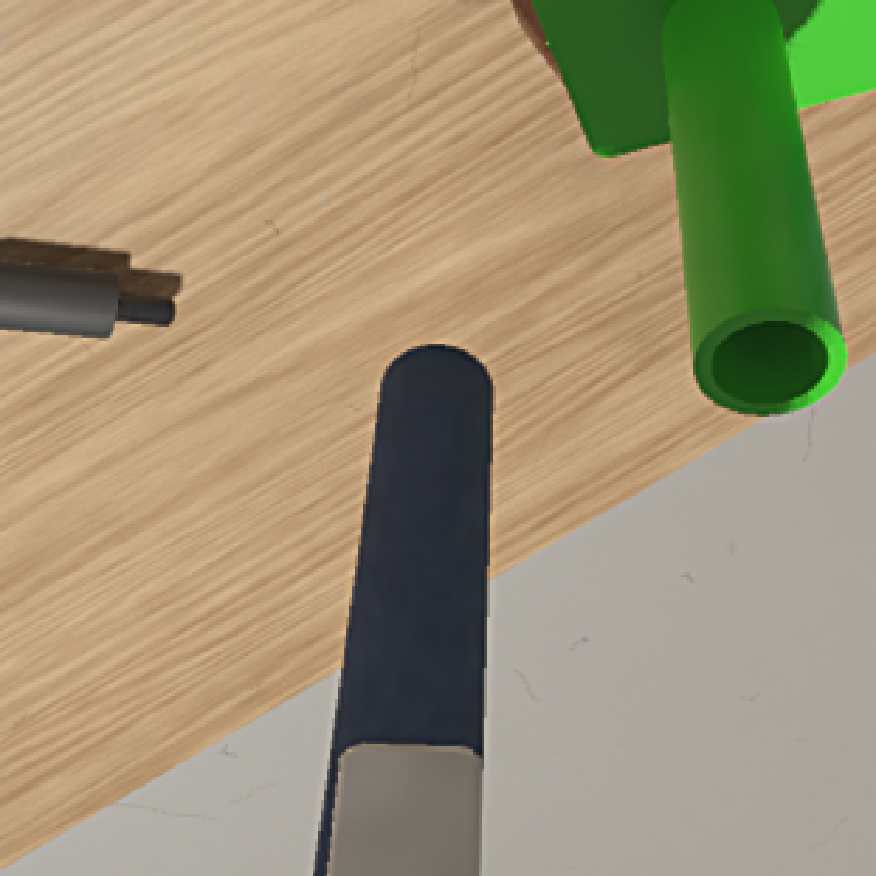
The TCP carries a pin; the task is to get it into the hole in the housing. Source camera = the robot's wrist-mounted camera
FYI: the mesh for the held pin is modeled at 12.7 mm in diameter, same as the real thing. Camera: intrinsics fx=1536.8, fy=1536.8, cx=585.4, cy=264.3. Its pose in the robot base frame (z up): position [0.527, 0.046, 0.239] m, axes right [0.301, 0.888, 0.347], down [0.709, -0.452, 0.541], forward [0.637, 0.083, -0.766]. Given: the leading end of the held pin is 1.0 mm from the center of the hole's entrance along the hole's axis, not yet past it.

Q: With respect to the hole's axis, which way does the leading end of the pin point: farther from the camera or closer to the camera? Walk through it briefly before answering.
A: Leading end at (438, 382)
50 mm back along its center line: (410, 719)
If it were straight, that would be at (406, 788)
The difference has a component of 59.8 px closer to the camera
At about 6.27 px/mm, that's 59.8 / 6.27 = 9.5 mm
Its tail end leans asin(9.5 / 50) = 11° that way, so its leading end points farther from the camera
So: farther
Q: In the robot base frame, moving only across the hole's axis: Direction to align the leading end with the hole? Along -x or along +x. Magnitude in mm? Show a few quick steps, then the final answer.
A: Move right ≈ 37.6 mm, along [0.27, 0.90, 0.34]
Move farther from the camera ≈ -0.1 mm, along [0.96, -0.25, -0.09]
x: 37.6 × 0.27 + -0.1 × 0.96 = 10.1 mm
So: +x, 10.1 mm
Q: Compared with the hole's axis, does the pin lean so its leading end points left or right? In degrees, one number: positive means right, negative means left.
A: -2
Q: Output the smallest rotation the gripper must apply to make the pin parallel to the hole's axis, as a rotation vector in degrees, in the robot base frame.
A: [4, 10, 4]
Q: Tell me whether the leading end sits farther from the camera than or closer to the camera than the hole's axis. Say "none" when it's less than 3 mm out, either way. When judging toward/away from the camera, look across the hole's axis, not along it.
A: none
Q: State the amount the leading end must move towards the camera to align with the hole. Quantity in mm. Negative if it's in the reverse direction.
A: 0.1
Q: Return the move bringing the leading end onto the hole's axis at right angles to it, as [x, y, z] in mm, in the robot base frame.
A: [10.1, 34.0, 12.6]
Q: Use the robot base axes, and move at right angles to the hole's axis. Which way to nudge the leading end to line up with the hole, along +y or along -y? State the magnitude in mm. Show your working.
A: Move right ≈ 37.6 mm, along [0.27, 0.90, 0.34]
Move farther from the camera ≈ -0.1 mm, along [0.96, -0.25, -0.09]
y: 37.6 × 0.9 + -0.1 × -0.25 = 33.9 mm
So: +y, 33.9 mm
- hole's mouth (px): (769, 363)
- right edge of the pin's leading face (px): (478, 380)
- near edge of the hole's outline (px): (772, 320)
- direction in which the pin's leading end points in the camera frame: [-0.04, -0.51, 0.86]
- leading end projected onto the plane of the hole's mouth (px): (438, 375)
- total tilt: 11 degrees
